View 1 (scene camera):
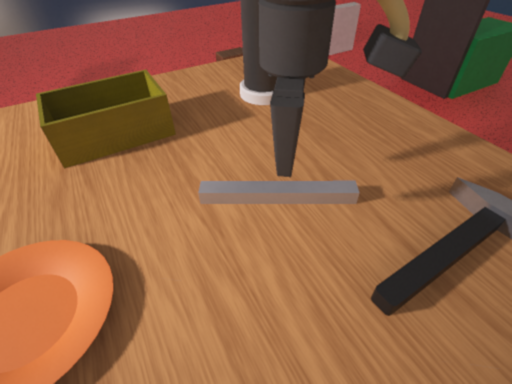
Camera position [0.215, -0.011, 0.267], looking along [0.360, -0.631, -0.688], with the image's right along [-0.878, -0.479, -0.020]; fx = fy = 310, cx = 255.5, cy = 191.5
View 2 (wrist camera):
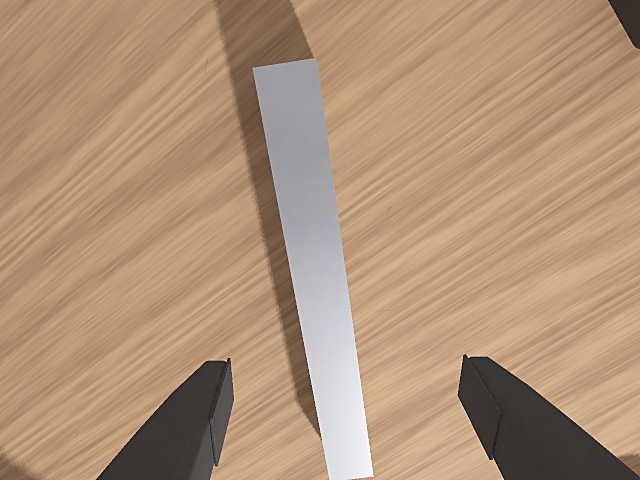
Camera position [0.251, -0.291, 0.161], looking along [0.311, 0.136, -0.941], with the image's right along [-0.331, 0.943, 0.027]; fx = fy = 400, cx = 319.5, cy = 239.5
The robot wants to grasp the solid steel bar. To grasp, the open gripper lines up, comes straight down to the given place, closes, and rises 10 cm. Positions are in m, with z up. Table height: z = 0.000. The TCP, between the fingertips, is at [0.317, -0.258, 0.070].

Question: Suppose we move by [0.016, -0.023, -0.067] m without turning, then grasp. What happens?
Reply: A finger hits the solid steel bar on the way in.

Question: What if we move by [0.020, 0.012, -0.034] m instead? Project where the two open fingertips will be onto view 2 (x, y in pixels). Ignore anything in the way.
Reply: [265, 368] and [433, 365]

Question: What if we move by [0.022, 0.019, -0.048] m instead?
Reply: [284, 356] and [436, 354]

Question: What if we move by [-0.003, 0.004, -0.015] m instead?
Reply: [256, 342] and [458, 339]
